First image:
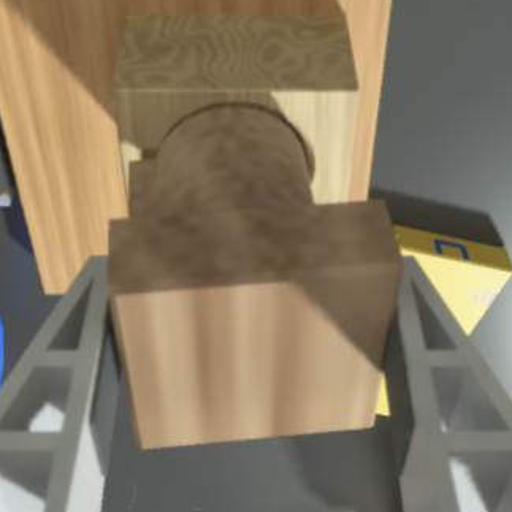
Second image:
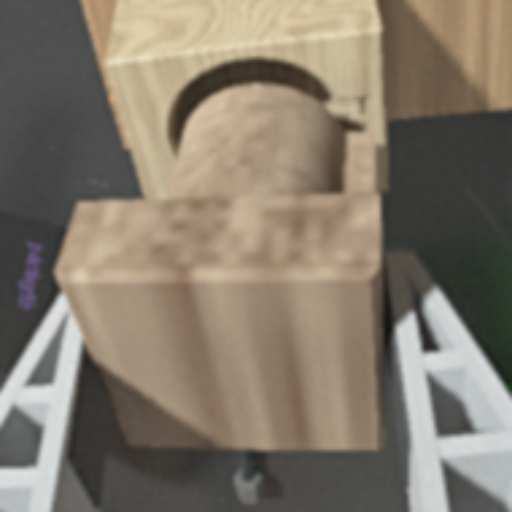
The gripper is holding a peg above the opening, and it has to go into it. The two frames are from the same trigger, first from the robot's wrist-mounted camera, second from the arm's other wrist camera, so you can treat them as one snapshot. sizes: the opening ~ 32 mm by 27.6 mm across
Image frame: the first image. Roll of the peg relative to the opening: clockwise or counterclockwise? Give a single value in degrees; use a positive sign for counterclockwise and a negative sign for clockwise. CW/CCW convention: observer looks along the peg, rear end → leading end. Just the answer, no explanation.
0
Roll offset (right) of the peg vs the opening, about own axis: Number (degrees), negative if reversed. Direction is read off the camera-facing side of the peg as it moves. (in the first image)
0
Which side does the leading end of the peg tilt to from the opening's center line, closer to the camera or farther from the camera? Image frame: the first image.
Closer
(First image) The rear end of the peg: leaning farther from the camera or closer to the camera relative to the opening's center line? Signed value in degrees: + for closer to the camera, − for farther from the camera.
-2
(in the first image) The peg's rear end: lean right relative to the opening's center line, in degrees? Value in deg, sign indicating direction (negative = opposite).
6
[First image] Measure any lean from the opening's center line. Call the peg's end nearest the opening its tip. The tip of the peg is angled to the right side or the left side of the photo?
It is angled to the left side.
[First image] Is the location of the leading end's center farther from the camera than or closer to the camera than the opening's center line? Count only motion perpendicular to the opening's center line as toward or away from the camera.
Closer
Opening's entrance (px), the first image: (236, 168)
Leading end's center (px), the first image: (229, 169)
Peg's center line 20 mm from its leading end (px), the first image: (240, 246)
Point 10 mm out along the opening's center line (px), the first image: (235, 202)
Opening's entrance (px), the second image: (256, 130)
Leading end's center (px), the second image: (265, 152)
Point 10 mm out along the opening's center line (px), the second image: (257, 171)
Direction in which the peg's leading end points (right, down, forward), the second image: [0.11, -0.71, 0.69]
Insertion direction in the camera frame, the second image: [-0.01, -0.73, 0.69]
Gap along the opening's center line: 3.1 mm
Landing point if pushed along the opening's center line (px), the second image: (264, 139)
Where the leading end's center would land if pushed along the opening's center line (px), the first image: (230, 159)
